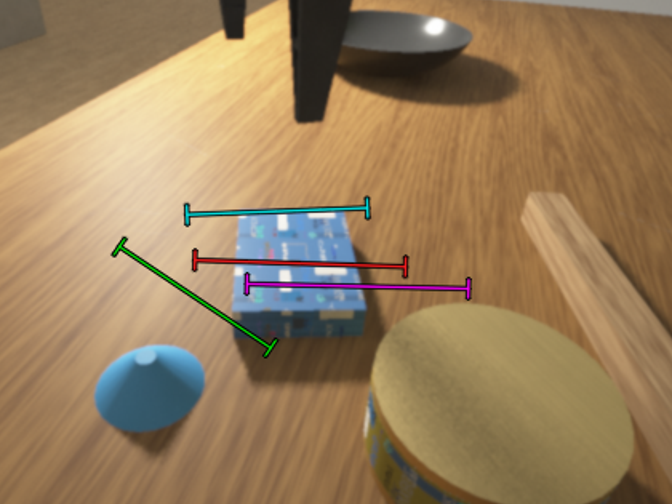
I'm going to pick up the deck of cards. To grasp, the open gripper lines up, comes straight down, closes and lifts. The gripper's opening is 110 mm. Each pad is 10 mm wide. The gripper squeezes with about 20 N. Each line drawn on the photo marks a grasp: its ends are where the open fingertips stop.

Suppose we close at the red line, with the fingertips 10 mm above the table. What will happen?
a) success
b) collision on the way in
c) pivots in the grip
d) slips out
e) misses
a
